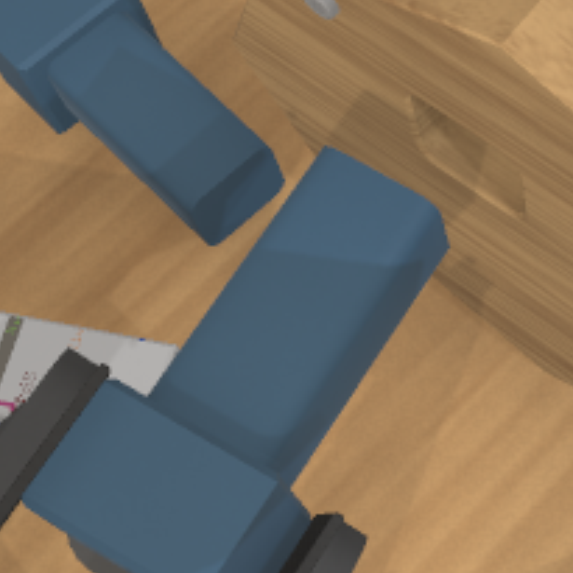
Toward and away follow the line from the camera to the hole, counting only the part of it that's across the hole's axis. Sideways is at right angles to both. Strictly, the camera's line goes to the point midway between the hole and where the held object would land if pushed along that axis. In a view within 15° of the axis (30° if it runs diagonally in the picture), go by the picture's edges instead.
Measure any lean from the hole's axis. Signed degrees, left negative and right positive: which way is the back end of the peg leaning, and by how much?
+7°
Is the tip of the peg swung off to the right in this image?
No.
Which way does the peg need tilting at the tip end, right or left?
Right
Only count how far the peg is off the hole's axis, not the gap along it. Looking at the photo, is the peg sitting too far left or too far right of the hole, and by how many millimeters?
Too far left, 4.3 mm
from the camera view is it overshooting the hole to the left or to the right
to the left
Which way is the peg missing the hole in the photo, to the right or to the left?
It's missing it to the left.
